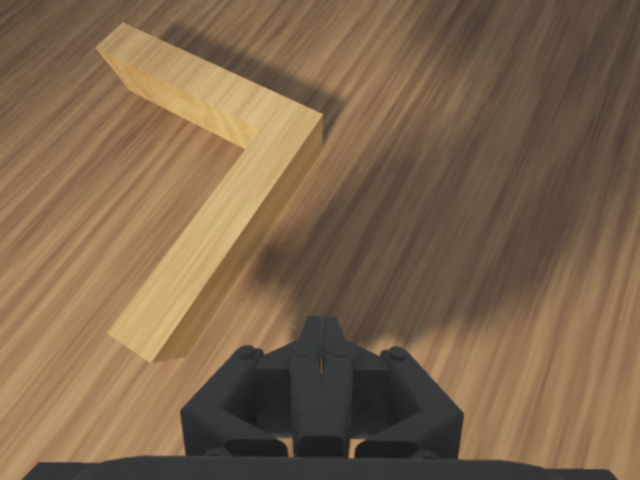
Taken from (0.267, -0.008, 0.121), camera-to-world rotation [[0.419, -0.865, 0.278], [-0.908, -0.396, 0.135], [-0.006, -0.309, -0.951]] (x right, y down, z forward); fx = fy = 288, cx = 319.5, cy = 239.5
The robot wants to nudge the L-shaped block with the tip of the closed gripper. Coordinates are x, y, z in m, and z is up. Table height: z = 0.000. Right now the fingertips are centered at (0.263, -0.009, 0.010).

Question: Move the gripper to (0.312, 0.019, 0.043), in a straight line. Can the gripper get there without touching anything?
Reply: Yes.

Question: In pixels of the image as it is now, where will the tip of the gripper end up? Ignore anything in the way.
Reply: (306, 156)

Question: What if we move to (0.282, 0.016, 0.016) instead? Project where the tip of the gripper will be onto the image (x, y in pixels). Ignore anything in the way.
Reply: (281, 265)
